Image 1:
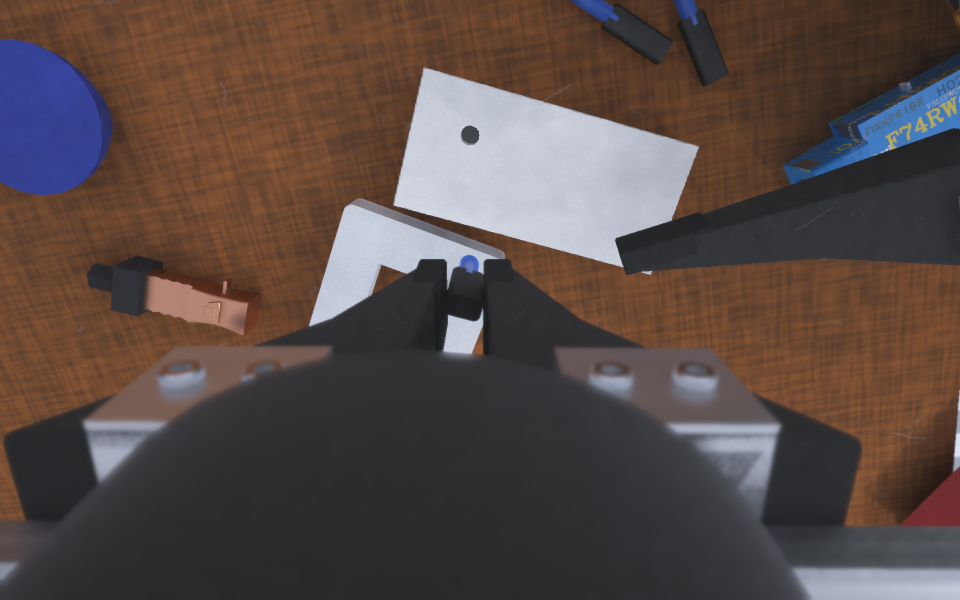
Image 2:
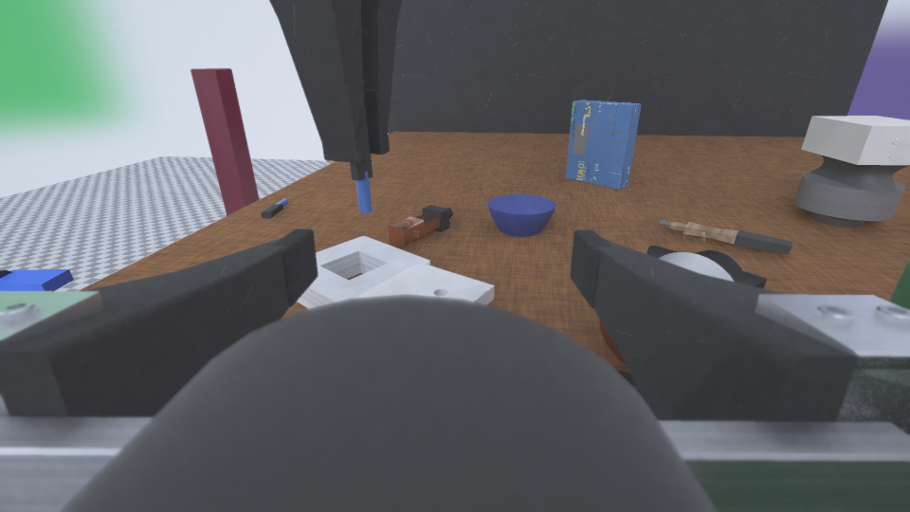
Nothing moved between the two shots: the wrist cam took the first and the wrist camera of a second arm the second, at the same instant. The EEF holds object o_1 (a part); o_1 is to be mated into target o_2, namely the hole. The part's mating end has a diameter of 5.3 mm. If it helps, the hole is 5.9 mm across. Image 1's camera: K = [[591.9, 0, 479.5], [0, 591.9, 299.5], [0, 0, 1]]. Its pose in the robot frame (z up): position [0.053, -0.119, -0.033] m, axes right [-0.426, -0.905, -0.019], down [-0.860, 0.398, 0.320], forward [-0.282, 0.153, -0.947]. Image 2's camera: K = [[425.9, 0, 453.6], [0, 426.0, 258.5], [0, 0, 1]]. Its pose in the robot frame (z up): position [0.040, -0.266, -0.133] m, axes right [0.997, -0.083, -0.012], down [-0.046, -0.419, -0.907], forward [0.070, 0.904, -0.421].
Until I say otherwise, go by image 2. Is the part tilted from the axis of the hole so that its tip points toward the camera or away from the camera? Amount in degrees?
0 degrees

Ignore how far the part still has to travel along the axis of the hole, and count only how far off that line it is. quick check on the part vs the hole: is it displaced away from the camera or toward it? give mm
away from the camera, 14.4 mm

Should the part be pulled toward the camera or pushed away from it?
pulled

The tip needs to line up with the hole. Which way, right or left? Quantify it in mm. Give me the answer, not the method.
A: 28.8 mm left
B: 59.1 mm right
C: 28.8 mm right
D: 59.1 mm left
C

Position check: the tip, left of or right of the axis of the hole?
Left
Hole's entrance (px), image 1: [469, 135]
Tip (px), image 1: [469, 264]
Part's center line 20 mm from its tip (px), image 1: [466, 286]
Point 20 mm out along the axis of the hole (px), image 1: [467, 139]
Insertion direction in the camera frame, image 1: [0.02, -0.32, 0.95]
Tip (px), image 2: [365, 211]
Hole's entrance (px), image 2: [440, 292]
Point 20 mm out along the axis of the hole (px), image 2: [439, 249]
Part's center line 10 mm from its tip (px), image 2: [363, 187]
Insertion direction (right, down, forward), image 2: [0.01, 0.91, 0.42]
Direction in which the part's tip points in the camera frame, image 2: [0.01, 0.91, 0.42]
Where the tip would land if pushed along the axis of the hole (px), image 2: [373, 281]
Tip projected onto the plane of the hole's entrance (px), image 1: [472, 237]
